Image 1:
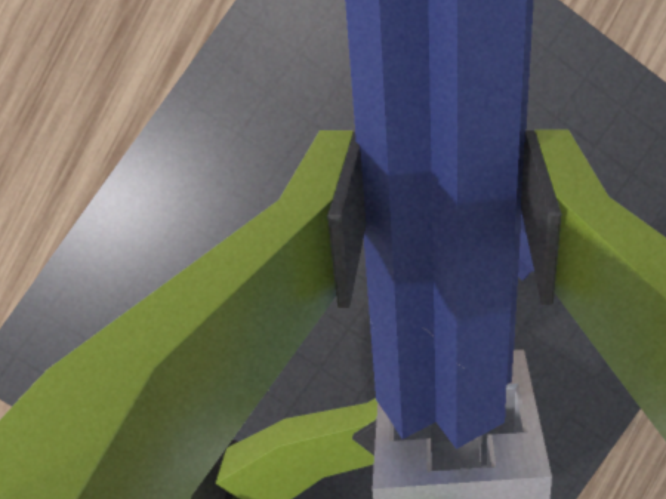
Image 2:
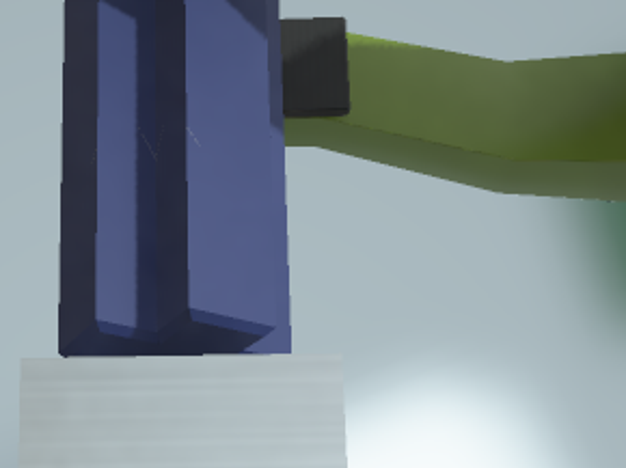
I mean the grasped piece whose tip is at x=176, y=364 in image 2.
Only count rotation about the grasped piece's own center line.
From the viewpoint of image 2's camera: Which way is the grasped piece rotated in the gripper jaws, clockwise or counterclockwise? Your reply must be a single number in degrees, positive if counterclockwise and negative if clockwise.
-32
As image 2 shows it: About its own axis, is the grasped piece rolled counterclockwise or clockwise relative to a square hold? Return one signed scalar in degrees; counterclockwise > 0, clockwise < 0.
-32
